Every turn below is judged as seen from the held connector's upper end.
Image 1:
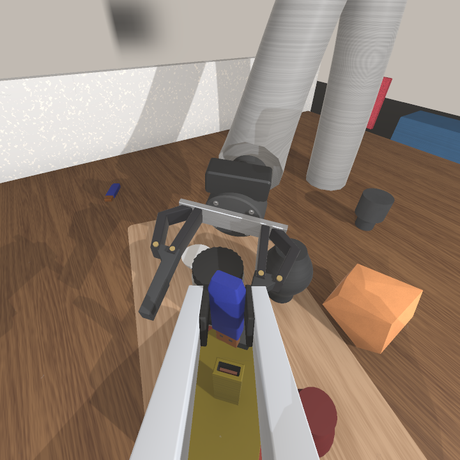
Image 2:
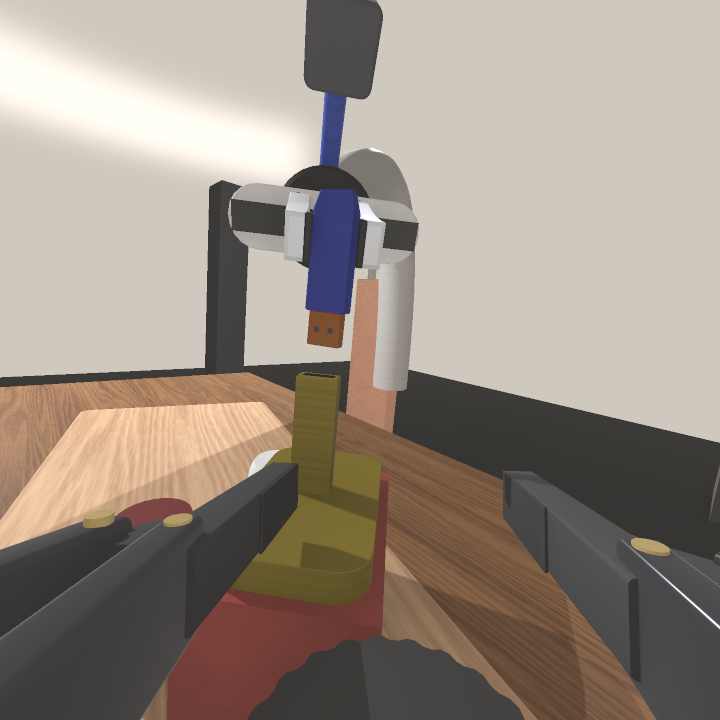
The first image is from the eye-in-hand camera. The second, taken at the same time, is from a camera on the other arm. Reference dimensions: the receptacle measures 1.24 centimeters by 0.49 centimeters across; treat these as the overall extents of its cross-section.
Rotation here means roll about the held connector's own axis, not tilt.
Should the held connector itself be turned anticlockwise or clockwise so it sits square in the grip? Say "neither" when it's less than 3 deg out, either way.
anticlockwise
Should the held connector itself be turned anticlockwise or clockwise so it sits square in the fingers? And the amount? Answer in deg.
27.0 deg anticlockwise
